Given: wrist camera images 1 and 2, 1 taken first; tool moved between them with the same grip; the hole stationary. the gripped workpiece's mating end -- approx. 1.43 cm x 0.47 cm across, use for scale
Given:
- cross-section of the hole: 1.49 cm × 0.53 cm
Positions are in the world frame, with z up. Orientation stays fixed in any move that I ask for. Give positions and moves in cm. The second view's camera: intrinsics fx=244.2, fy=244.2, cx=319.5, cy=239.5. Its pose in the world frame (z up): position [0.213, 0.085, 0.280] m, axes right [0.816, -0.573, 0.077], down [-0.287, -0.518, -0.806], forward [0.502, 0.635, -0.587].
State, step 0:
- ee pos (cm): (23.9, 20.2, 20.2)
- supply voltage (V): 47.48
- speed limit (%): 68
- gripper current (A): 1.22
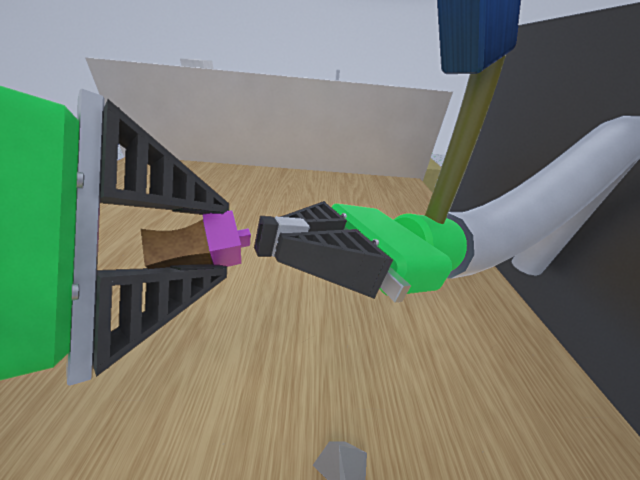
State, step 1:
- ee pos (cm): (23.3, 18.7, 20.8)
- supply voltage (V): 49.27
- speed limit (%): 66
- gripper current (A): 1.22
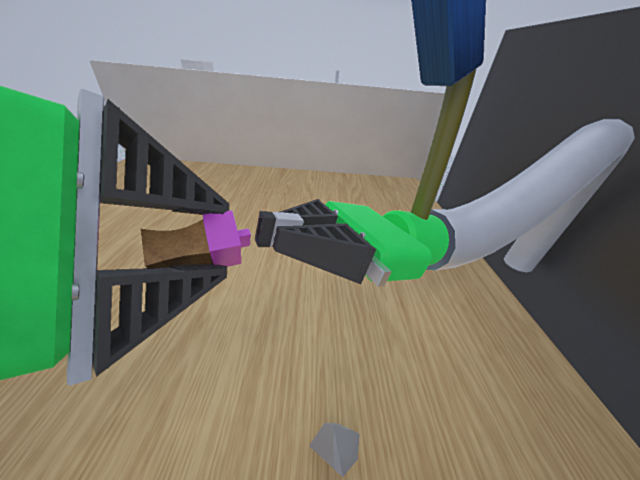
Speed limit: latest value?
66%
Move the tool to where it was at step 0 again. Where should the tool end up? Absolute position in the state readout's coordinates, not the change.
(23.9, 20.2, 20.2)
